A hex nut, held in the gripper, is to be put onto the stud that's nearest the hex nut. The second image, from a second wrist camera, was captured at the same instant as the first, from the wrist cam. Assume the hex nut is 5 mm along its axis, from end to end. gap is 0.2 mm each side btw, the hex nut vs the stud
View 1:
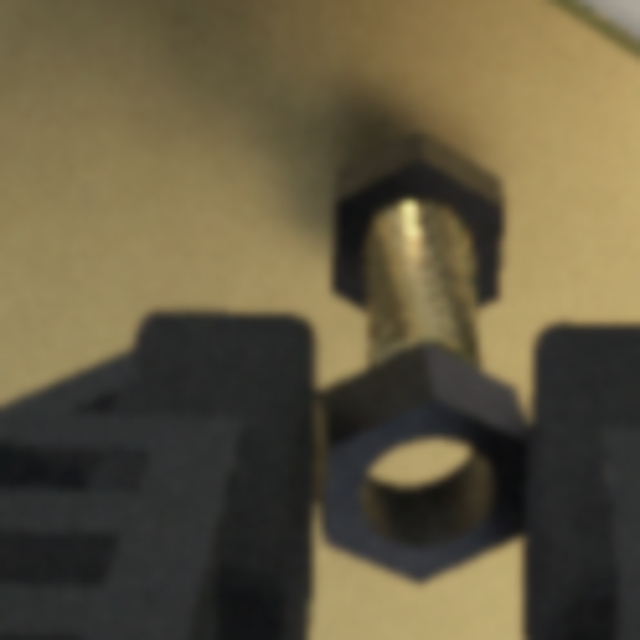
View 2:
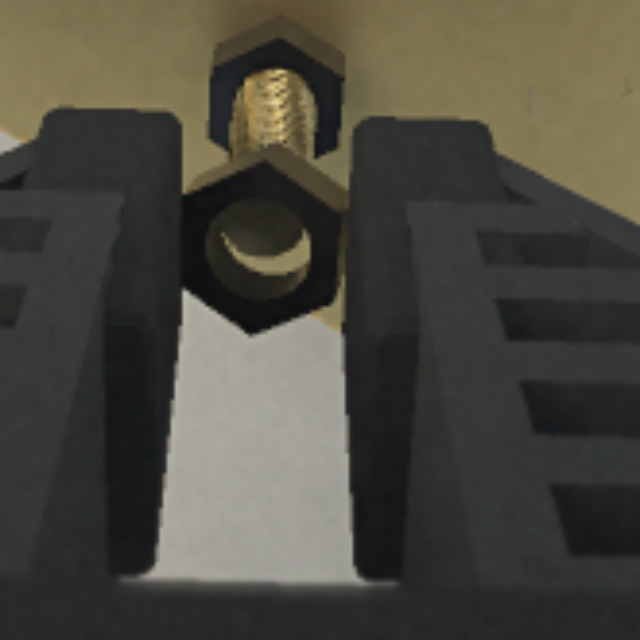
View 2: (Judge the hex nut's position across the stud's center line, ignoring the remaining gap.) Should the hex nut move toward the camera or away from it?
away
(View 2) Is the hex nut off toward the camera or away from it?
toward
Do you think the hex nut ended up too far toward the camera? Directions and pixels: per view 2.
Yes
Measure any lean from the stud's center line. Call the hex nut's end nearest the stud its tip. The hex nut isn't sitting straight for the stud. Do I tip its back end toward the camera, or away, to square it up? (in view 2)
Away
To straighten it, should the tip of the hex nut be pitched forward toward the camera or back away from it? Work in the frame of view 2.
The tip should be pitched forward toward the camera.
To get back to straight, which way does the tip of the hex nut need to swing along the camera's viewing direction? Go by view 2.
Toward the camera
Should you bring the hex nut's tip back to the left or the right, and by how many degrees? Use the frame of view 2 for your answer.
The left, 8°
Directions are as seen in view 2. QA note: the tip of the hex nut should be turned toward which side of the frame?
Left
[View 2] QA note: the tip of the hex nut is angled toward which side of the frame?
Right
